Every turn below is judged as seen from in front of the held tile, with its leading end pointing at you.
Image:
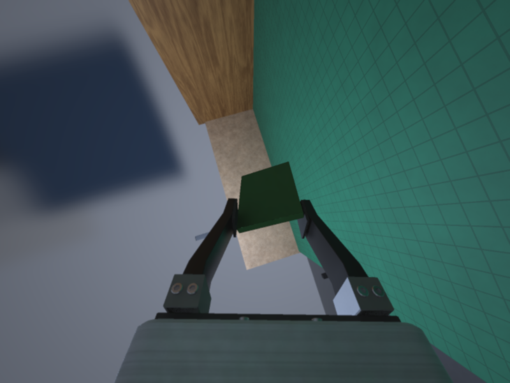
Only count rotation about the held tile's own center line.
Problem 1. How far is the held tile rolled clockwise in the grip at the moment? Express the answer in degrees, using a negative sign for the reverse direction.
21.6
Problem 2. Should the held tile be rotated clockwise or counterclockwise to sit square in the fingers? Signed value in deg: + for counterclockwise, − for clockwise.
21.6
